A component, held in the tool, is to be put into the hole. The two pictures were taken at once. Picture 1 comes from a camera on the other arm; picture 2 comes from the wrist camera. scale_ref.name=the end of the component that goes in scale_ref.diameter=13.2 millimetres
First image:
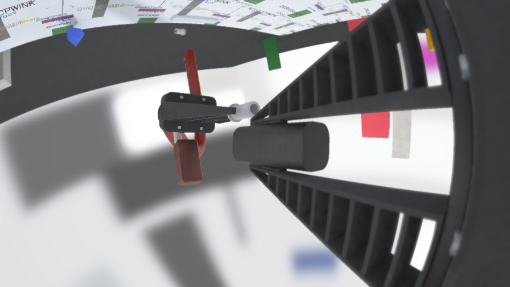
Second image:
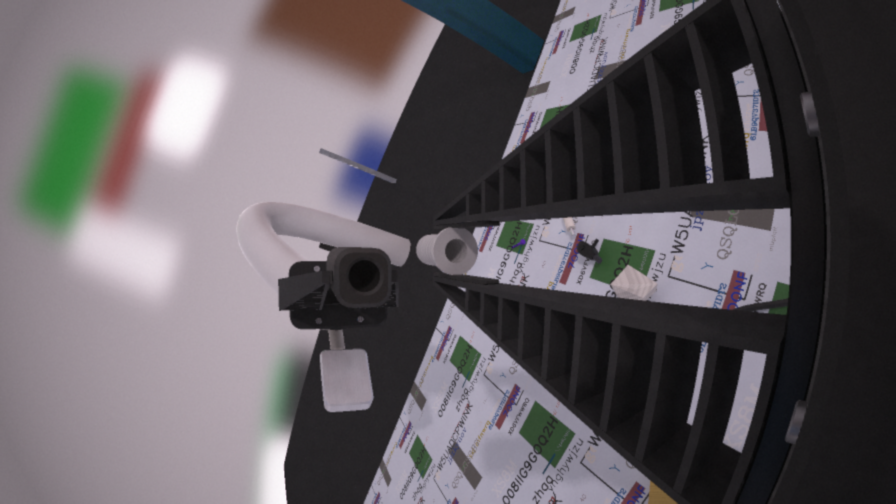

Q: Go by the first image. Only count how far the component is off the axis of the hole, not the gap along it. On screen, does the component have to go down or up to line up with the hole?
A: Down

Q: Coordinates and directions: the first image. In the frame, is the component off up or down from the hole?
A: up

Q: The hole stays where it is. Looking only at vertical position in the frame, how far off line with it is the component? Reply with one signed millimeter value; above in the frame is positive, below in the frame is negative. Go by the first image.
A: +26.4 mm

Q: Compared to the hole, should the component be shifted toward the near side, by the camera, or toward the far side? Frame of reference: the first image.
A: Toward the near side, 15.2 mm.

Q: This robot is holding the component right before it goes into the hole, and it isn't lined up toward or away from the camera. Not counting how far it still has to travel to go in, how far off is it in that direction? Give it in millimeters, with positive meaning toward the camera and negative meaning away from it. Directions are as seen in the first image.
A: -15.2 mm

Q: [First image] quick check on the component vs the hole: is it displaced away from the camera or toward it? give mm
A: away from the camera, 15.2 mm
